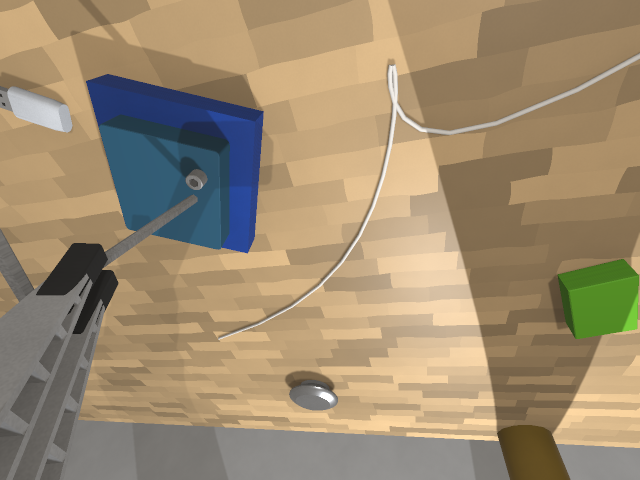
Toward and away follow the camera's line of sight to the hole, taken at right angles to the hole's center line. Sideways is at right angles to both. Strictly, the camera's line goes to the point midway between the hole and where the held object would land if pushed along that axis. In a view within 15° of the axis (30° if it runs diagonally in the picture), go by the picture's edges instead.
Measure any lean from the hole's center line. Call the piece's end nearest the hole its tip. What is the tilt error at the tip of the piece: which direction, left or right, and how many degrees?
Right, 11°
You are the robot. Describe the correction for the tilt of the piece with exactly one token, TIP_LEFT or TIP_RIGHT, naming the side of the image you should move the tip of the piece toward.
TIP_LEFT
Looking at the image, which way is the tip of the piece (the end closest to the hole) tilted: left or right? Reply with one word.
right
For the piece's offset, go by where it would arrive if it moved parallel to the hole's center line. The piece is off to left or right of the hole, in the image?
Right
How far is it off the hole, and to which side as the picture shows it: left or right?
5.2 mm to the right
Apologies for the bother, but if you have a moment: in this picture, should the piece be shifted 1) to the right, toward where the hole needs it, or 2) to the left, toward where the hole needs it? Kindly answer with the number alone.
2
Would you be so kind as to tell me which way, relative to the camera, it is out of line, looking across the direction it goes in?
Away from the camera
